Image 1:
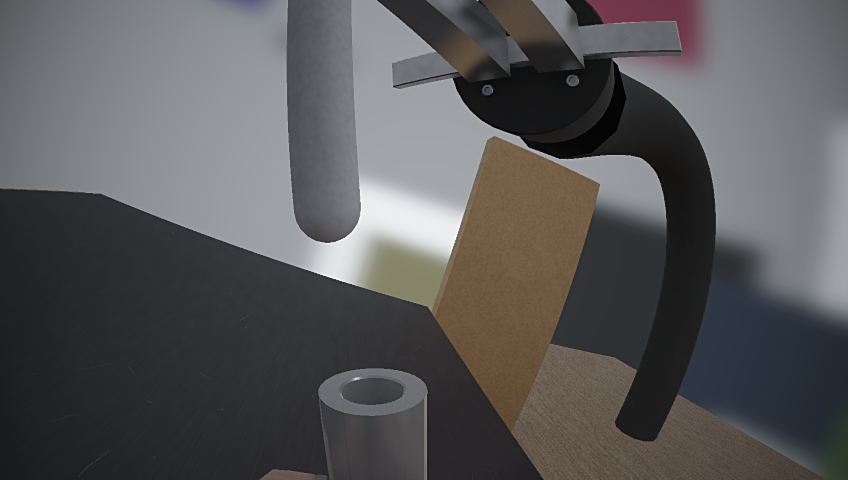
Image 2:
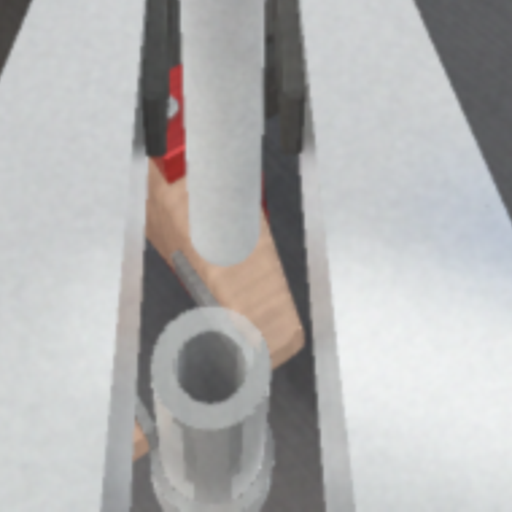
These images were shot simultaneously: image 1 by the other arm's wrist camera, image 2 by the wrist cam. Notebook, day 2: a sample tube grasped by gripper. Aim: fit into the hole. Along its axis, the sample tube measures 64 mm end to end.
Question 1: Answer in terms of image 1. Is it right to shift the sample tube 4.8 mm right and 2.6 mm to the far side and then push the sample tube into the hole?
No. Tilt the sample tube's back end 5° right and 6° to the far side, pivoting on its leading end. Then make that move, and guide it straight in.
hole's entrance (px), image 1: (372, 388)
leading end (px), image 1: (330, 241)
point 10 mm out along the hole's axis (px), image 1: (369, 322)
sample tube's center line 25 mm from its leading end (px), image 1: (319, 43)
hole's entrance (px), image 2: (211, 365)
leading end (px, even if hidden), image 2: (225, 249)
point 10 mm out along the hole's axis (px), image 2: (210, 332)
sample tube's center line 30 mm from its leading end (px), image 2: (223, 73)
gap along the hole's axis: 21.0 mm
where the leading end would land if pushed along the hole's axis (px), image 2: (224, 325)
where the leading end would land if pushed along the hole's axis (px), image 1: (338, 398)
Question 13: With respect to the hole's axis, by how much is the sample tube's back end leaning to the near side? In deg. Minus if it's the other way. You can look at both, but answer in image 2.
-8
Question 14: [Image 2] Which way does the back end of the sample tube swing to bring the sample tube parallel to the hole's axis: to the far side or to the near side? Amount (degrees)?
near side, 8°
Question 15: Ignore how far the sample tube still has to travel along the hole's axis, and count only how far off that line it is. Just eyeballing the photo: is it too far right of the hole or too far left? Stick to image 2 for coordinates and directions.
It's too far right.
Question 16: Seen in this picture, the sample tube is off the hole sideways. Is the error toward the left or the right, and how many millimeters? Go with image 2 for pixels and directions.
Toward the right, 1.7 mm
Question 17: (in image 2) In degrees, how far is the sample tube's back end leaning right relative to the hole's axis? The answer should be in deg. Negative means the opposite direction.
-1
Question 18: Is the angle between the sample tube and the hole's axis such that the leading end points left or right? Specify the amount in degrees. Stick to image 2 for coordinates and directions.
right, 1°
